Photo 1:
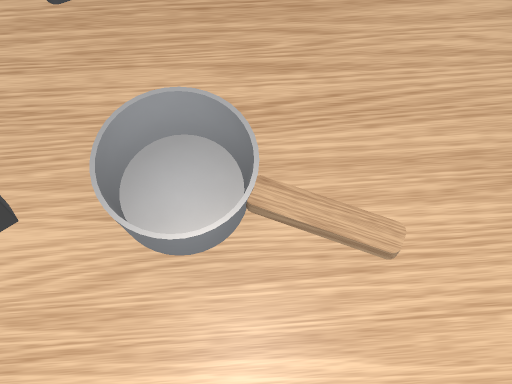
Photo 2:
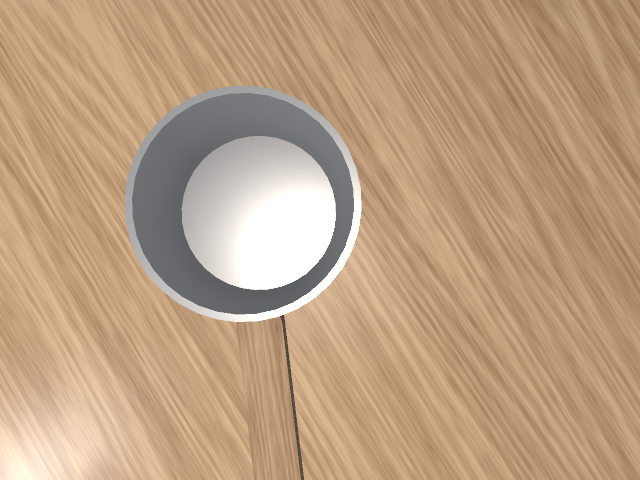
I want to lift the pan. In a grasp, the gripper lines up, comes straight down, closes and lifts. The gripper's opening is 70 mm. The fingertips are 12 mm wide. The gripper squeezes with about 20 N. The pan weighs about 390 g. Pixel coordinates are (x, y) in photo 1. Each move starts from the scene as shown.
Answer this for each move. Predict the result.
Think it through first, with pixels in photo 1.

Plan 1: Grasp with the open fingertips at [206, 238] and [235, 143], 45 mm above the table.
Way in: a finger hits the pan at [201, 233].
Answer: A finger hits the pan on the way in.

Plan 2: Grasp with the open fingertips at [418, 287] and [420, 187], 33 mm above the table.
Way in: clear.
Between the pads: nothing. They close 6 mm to the side of it.
Answer: The fingers miss it, and close on air.
